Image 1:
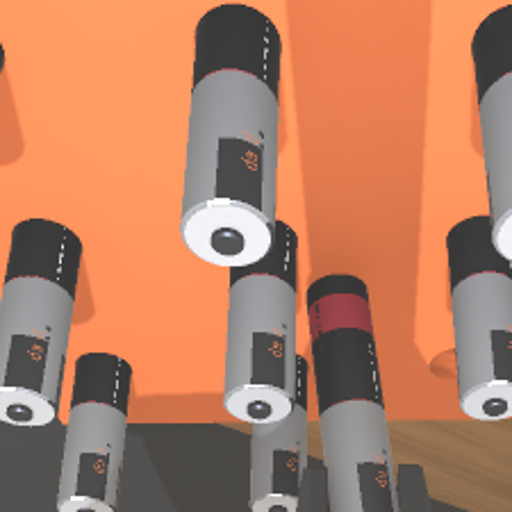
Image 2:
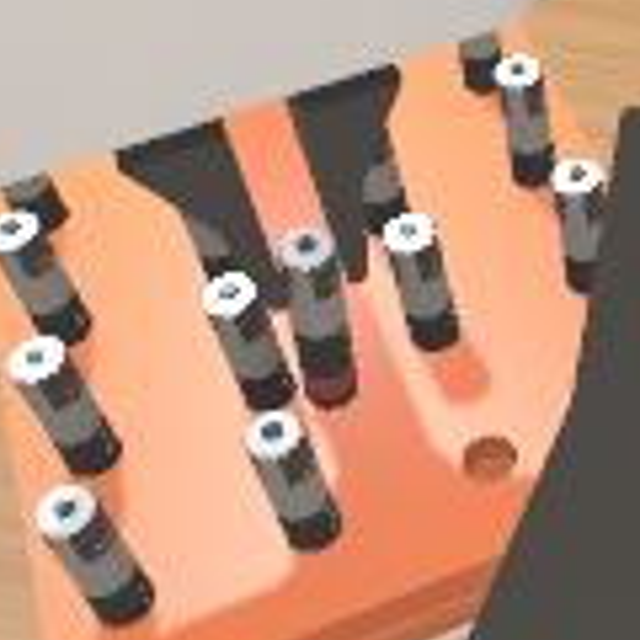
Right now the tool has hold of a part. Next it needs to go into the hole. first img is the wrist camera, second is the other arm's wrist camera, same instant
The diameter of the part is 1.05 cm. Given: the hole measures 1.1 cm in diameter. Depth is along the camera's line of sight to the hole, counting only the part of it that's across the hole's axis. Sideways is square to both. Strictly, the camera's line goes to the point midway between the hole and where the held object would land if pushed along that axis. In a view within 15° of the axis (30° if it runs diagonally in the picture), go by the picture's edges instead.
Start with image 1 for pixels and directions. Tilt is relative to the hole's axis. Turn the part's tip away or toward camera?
away
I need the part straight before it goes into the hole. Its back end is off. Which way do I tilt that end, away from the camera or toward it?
Toward the camera.
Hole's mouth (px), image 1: (456, 364)
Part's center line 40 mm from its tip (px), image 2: (308, 261)
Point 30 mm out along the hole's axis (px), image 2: (466, 366)
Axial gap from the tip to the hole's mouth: 3.7 mm
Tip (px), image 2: (331, 389)
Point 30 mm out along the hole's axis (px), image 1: (467, 499)
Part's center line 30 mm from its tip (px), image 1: (356, 450)
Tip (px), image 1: (336, 291)
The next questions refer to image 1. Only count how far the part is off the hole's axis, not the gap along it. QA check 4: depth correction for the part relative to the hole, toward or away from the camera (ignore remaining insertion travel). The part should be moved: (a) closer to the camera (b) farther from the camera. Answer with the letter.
b
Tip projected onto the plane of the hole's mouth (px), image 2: (335, 399)
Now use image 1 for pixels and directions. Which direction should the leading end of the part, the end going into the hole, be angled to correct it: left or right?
right
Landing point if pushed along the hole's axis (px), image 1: (336, 274)
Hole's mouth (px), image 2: (489, 458)
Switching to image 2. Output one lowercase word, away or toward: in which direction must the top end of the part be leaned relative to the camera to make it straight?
away
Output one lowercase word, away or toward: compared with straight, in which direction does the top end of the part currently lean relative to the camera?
toward
